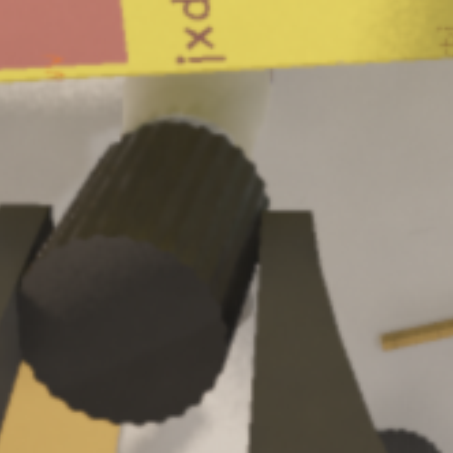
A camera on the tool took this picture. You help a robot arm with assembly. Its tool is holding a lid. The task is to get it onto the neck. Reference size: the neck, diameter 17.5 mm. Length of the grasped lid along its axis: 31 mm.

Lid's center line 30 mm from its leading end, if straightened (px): (157, 331)
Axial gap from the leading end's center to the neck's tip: 5 mm
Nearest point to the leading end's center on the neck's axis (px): (177, 195)
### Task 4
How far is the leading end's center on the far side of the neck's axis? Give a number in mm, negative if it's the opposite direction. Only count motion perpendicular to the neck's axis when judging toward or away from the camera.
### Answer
2
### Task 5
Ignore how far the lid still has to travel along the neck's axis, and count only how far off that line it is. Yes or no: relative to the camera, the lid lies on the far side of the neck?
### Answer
Yes
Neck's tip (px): (180, 179)
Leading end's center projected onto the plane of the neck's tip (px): (182, 192)
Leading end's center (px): (179, 207)
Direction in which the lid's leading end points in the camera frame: [0.13, -0.45, 0.89]
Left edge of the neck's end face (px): (111, 167)
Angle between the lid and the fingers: 7°
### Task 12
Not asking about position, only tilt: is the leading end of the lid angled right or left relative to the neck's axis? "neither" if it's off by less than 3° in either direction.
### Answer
Right
